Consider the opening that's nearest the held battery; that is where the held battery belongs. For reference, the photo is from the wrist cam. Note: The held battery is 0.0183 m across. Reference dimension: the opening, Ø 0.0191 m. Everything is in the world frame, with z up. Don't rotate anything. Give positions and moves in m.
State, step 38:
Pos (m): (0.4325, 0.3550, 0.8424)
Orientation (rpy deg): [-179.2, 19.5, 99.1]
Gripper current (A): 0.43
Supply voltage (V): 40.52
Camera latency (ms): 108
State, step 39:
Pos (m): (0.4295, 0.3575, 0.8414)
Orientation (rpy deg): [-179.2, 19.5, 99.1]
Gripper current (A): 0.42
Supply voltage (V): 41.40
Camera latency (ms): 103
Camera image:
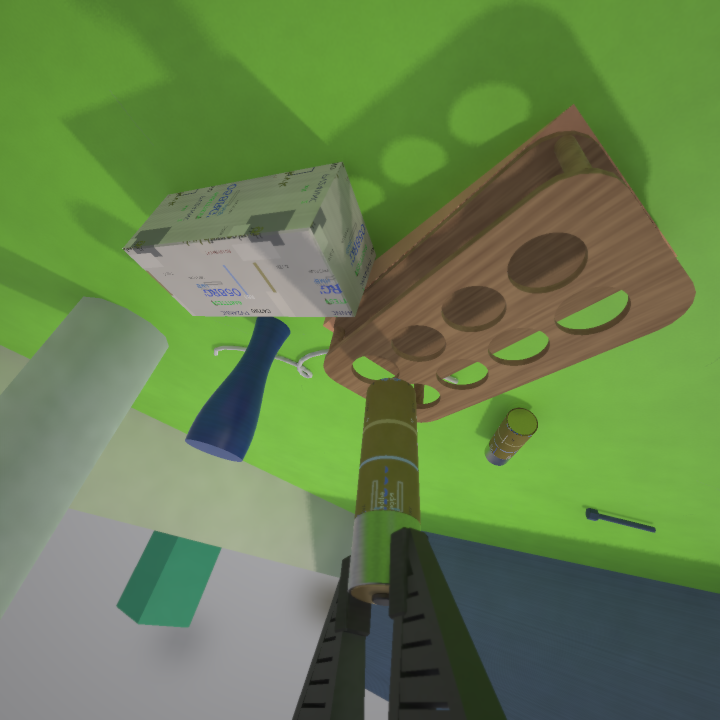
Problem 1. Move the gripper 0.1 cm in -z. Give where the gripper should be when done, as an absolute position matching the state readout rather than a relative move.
(0.4295, 0.3575, 0.8404)

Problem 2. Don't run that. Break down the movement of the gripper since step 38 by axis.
(-0.0030, 0.0025, -0.0010)
